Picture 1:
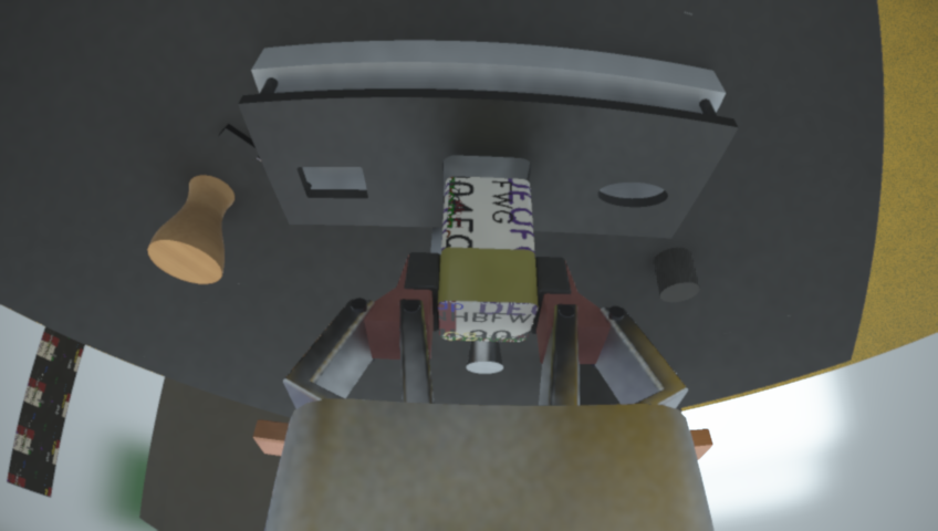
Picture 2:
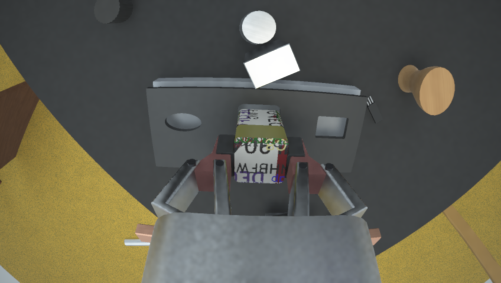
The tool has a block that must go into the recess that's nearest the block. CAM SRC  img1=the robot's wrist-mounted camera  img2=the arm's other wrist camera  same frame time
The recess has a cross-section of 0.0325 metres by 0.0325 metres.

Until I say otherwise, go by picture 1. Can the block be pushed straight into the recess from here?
Yes. It's lined up and straight, so slide it straight in.
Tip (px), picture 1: (486, 204)
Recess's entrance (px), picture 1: (485, 186)
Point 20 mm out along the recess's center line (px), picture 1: (485, 228)
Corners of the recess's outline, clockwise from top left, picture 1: (442, 155), (533, 158), (522, 213), (443, 210)
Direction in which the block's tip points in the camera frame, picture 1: [0.02, -0.86, 0.51]
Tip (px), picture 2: (258, 128)
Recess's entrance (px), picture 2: (258, 124)
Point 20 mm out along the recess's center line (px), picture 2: (259, 135)
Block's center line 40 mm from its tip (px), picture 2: (260, 154)
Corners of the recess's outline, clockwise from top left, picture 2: (237, 103), (280, 105), (277, 144), (237, 142)
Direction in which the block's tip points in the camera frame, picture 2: [0.00, -0.44, 0.90]
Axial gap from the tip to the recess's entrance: 8.5 mm
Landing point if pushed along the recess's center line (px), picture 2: (258, 124)
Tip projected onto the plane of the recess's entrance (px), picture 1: (486, 186)
